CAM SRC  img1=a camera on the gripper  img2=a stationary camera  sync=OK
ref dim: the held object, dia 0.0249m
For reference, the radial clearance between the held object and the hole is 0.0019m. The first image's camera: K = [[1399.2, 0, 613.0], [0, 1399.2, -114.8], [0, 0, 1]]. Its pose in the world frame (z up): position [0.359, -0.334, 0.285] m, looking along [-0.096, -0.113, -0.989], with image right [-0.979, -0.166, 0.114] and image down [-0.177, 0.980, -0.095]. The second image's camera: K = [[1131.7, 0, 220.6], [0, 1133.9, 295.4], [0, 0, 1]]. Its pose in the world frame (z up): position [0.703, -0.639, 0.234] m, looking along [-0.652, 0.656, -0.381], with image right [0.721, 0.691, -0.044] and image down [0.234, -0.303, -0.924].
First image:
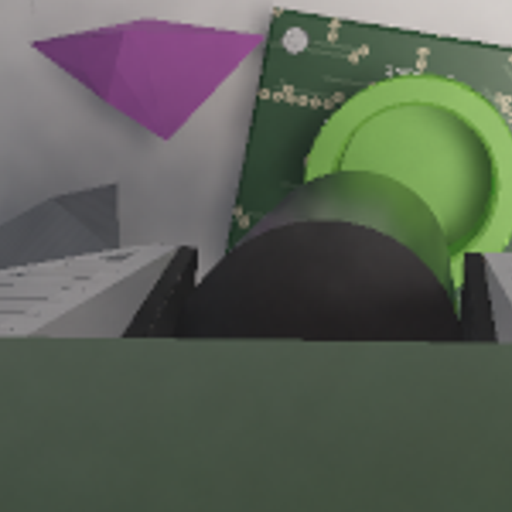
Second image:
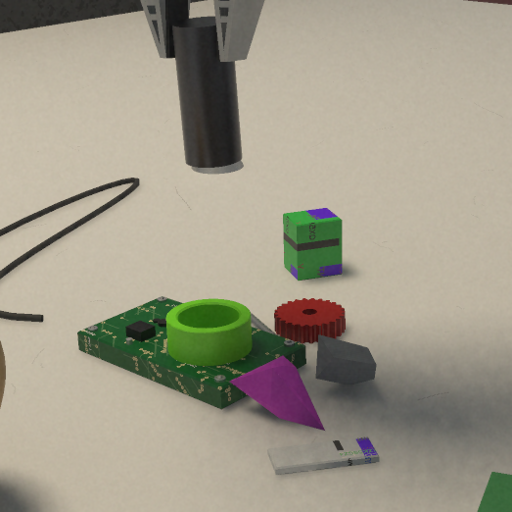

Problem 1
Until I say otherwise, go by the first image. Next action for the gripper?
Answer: Move the held object 6.1 mm right and 1.7 mm up in the image. Then guide it straight in.
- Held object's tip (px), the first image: (350, 270)
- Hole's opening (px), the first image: (414, 186)
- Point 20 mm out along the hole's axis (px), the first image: (411, 201)
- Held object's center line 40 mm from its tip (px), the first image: (331, 328)
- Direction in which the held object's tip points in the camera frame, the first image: [-0.14, 0.13, 0.98]
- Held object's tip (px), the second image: (213, 159)
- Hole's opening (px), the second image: (208, 314)
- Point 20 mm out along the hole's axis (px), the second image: (206, 274)
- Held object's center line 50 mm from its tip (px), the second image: (203, 43)
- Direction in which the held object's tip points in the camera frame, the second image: [0.08, 0.92, 0.39]
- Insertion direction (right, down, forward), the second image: [0.04, 0.92, 0.38]
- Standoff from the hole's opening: 74.2 mm
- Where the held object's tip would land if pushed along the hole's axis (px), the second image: (221, 316)
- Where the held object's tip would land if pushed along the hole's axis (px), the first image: (380, 196)
